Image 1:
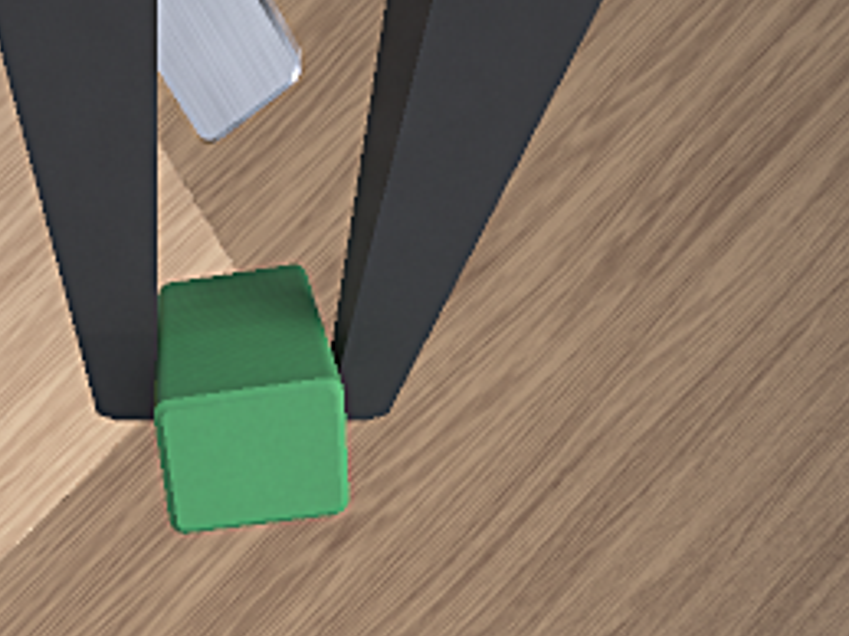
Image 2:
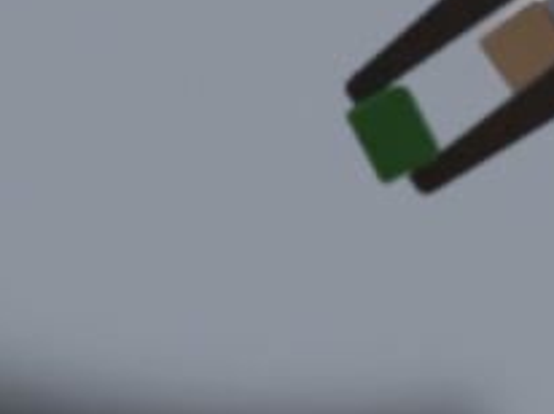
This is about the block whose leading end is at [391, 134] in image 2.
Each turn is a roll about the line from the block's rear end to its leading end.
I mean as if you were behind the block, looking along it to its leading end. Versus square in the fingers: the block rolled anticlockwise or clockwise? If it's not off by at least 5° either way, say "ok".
anticlockwise

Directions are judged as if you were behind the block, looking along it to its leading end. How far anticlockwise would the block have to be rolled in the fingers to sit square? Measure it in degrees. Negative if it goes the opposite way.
-8

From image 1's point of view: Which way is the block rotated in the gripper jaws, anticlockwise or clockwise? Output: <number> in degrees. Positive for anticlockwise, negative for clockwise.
8
